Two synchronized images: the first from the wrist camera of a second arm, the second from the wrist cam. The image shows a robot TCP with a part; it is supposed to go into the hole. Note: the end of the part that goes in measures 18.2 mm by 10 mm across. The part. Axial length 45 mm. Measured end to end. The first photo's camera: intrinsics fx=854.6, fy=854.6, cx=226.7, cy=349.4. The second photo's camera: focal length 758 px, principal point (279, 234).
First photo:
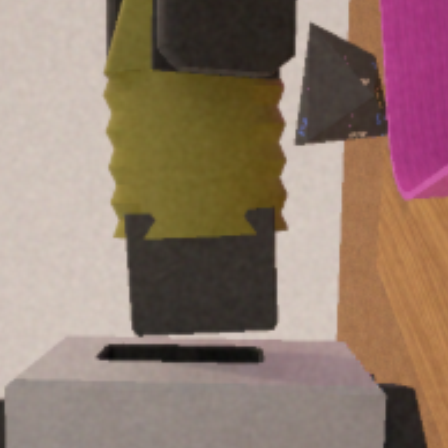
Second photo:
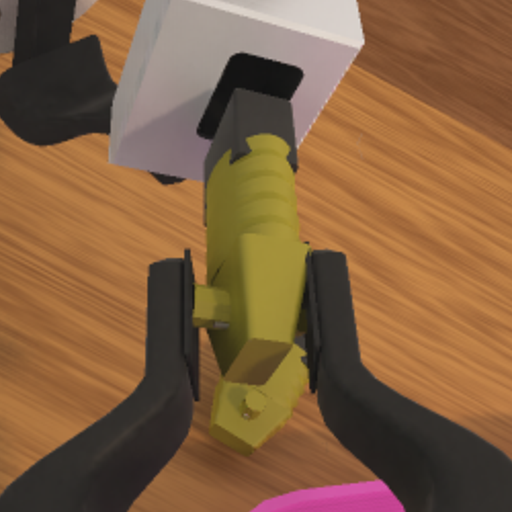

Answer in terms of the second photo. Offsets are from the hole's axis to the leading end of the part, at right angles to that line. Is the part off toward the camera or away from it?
away
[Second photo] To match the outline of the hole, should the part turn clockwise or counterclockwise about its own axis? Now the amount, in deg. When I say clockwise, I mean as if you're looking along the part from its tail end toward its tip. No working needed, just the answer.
clockwise, 1°
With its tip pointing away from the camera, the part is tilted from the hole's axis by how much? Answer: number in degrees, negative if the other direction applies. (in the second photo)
4
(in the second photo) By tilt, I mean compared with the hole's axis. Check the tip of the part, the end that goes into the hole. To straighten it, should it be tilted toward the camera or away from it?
Toward the camera
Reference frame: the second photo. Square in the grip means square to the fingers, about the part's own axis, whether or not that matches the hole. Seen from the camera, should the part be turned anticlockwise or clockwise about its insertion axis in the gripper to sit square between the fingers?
Anticlockwise
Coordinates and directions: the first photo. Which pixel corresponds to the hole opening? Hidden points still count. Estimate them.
(182, 353)
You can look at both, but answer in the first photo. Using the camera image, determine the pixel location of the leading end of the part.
(205, 326)
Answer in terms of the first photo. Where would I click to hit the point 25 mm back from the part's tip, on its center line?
(195, 127)
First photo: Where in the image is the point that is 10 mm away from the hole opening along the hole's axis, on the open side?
(182, 275)
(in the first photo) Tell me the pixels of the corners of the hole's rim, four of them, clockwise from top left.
(110, 343), (258, 346), (261, 363), (97, 359)
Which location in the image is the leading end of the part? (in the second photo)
(246, 131)
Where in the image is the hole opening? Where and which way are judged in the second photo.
(248, 104)
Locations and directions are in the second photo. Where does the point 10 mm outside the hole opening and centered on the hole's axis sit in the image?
(251, 148)
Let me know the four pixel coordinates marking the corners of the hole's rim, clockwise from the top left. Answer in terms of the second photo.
(235, 52), (304, 70), (259, 148), (196, 135)
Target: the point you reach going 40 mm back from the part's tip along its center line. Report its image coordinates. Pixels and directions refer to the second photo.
(255, 333)
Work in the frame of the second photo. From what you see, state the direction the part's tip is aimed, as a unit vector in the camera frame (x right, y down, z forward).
[-0.06, -0.78, 0.62]
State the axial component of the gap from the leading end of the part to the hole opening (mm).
3.4 mm
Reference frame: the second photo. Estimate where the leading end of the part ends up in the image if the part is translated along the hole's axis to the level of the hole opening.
(245, 116)
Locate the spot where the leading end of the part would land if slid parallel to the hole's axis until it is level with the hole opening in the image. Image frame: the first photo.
(205, 352)
